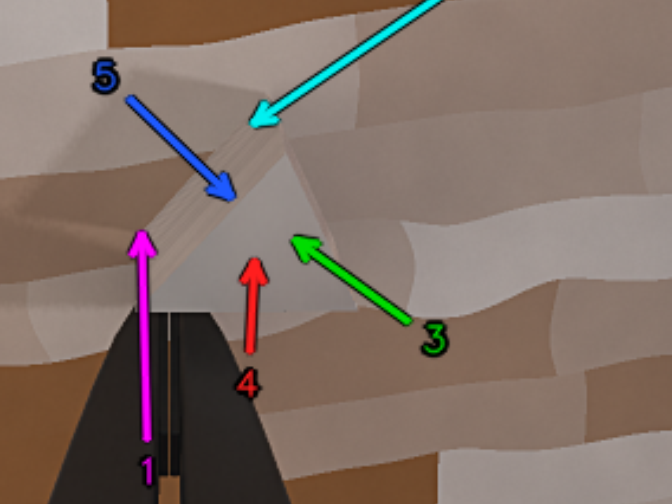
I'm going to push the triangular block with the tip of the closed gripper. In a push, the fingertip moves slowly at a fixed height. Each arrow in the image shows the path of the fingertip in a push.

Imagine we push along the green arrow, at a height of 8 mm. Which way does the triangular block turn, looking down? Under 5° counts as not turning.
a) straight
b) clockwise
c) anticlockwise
c
